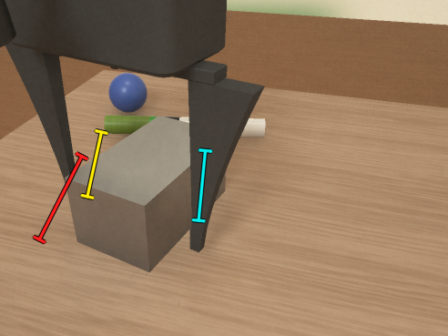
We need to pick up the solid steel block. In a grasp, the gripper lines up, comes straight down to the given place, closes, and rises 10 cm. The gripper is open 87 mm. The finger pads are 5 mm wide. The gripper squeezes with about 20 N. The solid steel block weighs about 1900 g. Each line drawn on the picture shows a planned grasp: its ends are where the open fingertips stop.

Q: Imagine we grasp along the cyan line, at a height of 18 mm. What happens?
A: It slips out as the fingers close.
